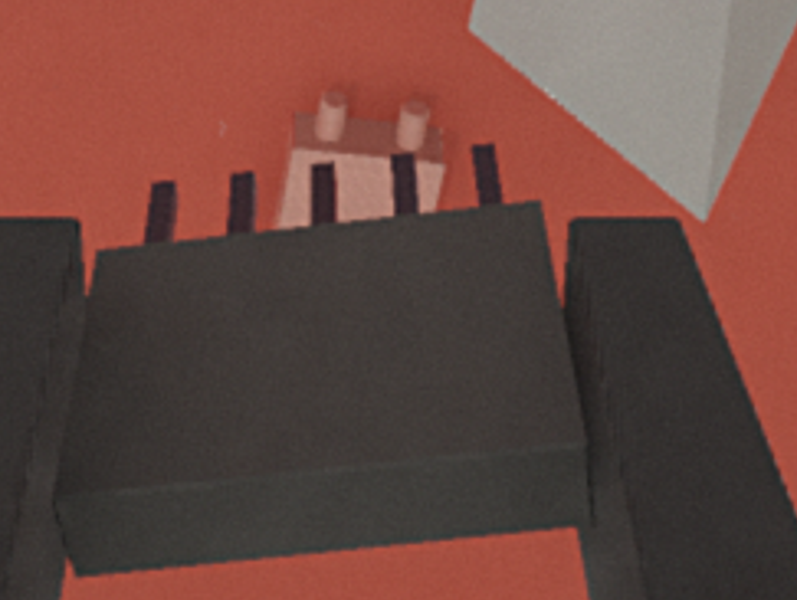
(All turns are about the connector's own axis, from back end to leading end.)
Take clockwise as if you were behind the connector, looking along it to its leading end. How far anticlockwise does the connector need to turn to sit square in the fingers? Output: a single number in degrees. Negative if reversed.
-8
